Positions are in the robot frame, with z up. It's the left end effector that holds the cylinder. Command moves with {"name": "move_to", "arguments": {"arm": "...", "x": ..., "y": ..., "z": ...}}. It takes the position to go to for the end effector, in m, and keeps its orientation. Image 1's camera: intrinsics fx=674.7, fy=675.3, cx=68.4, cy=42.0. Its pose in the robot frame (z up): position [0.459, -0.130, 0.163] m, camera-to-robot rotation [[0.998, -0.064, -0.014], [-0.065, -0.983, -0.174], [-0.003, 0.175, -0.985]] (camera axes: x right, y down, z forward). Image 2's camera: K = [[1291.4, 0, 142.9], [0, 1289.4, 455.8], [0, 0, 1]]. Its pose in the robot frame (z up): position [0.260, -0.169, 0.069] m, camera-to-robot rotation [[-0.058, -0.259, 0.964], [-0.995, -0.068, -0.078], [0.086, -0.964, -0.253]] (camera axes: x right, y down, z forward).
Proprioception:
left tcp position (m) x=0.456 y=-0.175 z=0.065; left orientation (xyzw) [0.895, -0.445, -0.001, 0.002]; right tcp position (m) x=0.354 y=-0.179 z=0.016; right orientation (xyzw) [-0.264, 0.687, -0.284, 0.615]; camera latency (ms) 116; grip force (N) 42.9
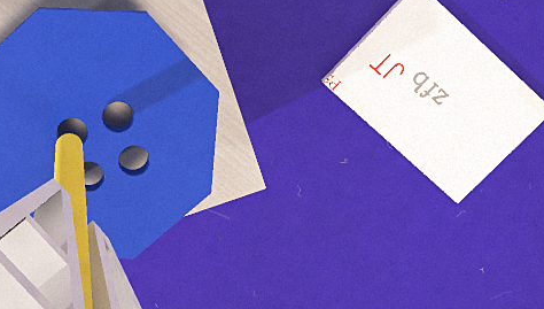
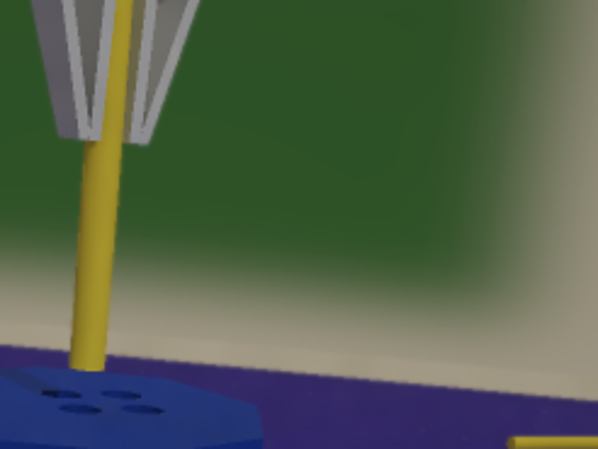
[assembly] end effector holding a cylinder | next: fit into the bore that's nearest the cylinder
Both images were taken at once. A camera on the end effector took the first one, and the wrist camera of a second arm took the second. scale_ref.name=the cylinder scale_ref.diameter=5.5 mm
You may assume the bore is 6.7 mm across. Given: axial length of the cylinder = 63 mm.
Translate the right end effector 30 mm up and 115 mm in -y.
{"name": "move_to", "arguments": {"arm": "right", "x": 0.354, "y": -0.294, "z": 0.046}}
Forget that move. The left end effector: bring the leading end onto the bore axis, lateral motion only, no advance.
{"name": "move_to", "arguments": {"arm": "left", "x": 0.457, "y": -0.174, "z": 0.065}}
